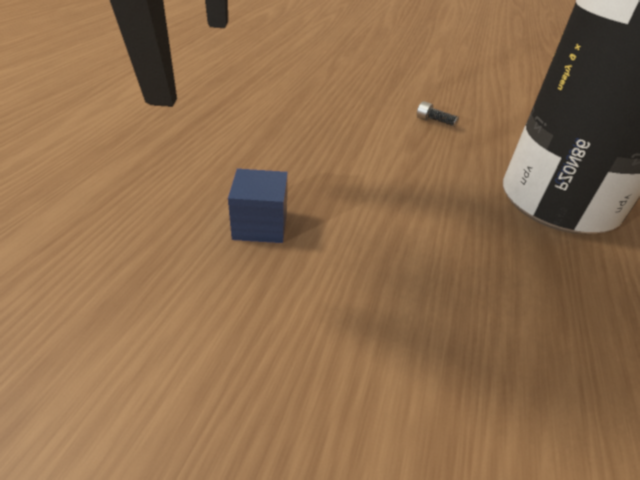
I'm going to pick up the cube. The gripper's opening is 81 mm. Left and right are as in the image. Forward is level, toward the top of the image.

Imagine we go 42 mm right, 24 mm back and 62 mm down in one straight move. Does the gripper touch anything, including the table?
No
